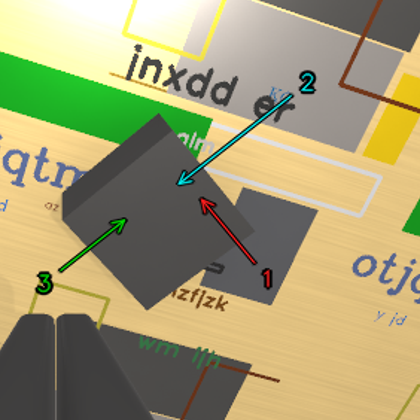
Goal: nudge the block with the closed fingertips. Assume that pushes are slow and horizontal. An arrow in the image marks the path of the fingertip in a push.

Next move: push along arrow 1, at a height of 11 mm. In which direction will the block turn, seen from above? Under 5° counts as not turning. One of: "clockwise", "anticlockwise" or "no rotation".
anticlockwise
